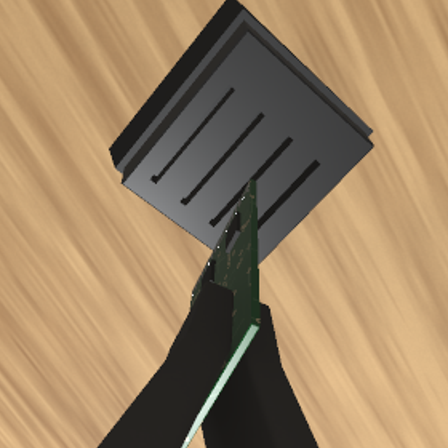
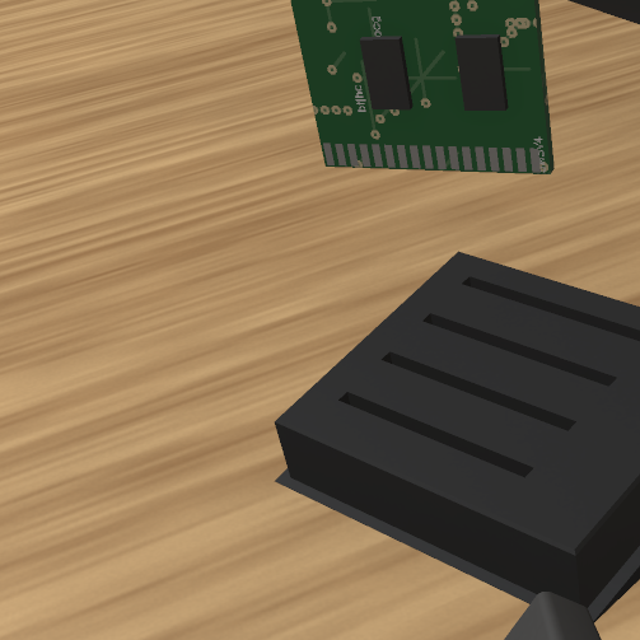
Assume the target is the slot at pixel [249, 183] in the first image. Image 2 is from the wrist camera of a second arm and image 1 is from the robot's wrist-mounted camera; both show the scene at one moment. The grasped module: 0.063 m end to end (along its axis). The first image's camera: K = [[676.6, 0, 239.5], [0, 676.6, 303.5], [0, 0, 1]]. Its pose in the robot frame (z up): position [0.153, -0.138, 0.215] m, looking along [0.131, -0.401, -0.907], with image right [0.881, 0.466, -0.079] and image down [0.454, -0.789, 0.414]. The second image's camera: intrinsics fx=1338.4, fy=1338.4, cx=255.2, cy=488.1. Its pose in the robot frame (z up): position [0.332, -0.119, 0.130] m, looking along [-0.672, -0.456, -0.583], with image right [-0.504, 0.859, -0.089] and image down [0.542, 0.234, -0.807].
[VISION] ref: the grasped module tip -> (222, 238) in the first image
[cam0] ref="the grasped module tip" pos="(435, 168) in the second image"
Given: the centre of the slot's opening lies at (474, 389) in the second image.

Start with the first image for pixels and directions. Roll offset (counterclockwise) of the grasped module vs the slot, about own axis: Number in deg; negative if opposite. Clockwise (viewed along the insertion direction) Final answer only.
15
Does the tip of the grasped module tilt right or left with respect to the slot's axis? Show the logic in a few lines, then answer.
Tip at (222, 238)
50 mm back along its center line: (214, 355)
If it were straight, that would be at (236, 354)
The difference has a component of 21.4 px left
At about 5.21 px/mm, that's 21.4 / 5.21 = 4.1 mm
Its tail end leans asin(4.1 / 50) = 5° that way, so its tip points right
=> Right
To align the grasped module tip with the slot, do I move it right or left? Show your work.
Tip at (222, 238), slot at (249, 183)
Gap along the axis ≈ 34.4 mm
Pushed straight in, it lands at (217, 186)
Its miss has a component of 32.7 px left
Scale that way ≈ 3.36 px/mm
Offset = 32.7 / 3.36 = 9.7 mm
=> Right
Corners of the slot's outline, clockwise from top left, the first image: (287, 135), (293, 140), (213, 227), (208, 223)
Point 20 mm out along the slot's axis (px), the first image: (255, 210)
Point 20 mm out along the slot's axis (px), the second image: (458, 287)
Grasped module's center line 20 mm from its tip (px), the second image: (414, 35)
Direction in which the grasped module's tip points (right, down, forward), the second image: [0.22, 0.75, 0.62]
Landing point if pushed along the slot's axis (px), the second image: (463, 351)
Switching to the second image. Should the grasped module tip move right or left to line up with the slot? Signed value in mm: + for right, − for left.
0.7
